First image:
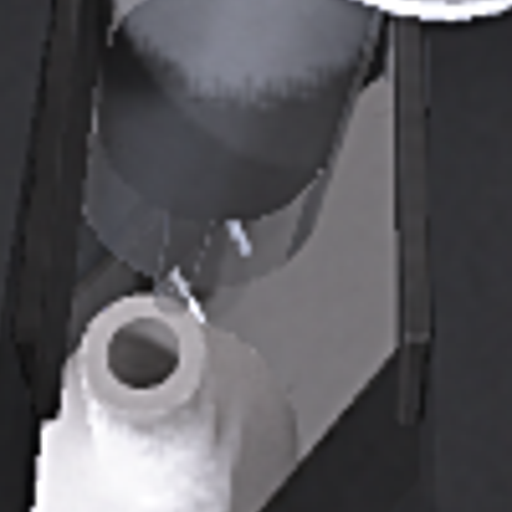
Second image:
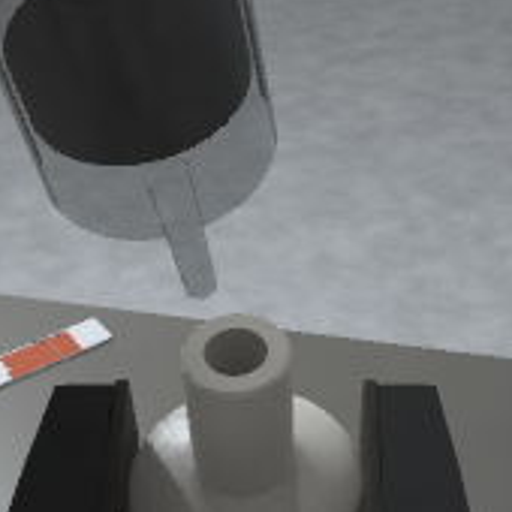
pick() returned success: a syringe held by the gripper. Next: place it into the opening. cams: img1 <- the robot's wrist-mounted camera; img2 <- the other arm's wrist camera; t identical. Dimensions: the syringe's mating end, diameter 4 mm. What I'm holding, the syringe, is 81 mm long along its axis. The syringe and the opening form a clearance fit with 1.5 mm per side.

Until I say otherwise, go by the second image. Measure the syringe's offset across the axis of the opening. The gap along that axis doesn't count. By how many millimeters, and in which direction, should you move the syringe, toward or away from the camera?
1.4 mm away from the camera
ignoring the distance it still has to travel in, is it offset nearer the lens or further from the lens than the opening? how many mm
nearer the lens, 1.4 mm
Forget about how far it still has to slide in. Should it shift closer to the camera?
No
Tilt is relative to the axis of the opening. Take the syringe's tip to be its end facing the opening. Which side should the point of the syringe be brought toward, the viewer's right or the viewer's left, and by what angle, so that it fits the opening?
The viewer's left, 7°
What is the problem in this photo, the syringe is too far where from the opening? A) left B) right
A
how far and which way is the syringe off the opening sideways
2.9 mm left
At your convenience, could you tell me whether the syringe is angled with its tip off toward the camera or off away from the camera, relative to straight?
Away
